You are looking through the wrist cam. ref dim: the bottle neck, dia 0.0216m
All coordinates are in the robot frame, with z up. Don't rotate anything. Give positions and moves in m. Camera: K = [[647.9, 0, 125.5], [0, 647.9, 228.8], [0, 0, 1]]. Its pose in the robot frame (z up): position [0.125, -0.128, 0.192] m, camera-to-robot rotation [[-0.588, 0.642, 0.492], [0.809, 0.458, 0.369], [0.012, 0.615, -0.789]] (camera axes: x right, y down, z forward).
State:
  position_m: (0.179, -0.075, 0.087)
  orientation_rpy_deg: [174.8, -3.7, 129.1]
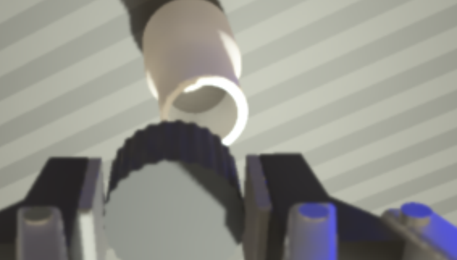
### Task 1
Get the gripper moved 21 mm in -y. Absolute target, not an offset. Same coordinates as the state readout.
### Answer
(0.179, -0.096, 0.087)
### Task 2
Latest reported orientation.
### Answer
[174.8, -3.7, 129.1]
